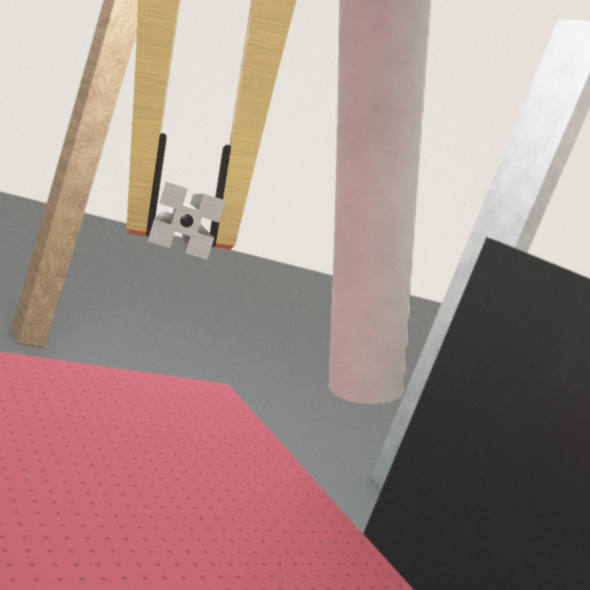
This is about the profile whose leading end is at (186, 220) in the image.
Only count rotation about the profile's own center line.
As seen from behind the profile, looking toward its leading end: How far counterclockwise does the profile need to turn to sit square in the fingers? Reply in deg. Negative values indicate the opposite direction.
-9
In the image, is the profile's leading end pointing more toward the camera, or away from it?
toward
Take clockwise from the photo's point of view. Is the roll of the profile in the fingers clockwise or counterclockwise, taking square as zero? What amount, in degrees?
9 degrees clockwise
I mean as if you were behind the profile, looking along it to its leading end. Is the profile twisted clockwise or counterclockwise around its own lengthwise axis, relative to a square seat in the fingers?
counterclockwise
